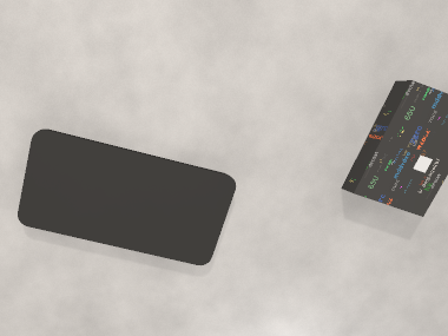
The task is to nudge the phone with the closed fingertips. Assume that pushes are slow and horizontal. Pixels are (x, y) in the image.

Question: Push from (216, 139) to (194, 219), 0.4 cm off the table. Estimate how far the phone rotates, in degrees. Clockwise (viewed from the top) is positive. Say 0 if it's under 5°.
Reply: 26

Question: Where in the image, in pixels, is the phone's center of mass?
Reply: (125, 199)
